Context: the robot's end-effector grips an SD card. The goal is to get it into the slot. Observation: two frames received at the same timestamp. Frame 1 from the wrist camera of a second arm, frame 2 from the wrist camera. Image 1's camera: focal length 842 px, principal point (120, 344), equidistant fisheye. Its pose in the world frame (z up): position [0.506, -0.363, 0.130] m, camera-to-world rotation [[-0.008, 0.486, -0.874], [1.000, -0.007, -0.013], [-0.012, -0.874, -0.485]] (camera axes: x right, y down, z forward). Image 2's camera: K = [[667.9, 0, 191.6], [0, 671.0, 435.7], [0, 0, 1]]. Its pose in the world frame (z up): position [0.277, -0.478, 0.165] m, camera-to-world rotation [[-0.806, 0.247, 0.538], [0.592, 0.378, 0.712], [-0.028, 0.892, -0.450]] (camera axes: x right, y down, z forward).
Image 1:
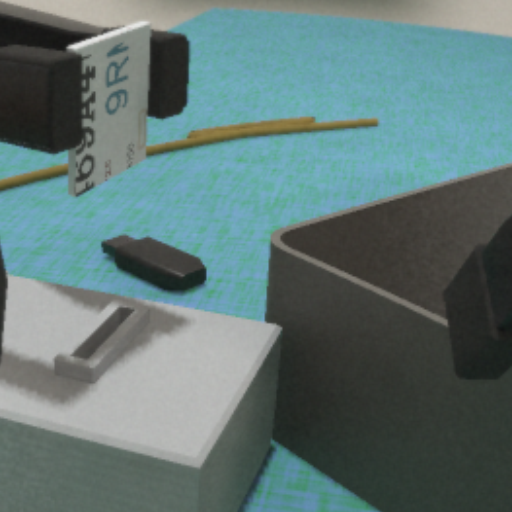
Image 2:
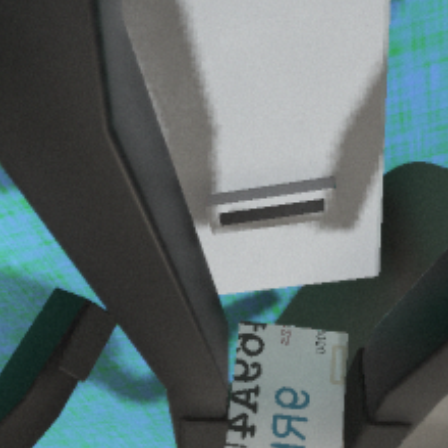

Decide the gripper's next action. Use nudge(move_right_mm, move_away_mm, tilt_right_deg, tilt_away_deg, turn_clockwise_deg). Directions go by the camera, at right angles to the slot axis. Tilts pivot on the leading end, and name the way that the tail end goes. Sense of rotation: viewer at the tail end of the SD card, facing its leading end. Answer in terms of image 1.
nudge(-1.7, -3.6, -2, 9, -13)
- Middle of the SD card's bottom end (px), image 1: (108, 176)
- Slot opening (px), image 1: (104, 331)
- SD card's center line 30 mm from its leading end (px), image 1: (110, 43)
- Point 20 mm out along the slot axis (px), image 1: (102, 250)
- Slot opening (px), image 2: (271, 212)
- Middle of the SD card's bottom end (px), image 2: (293, 328)
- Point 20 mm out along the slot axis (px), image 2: (273, 275)
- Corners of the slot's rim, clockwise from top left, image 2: (218, 213), (324, 198), (325, 211), (221, 225)
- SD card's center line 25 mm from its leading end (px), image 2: (283, 433)
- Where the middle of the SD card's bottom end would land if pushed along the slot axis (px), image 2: (287, 209)
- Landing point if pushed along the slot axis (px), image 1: (111, 323)
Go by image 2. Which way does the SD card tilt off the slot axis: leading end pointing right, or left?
Right
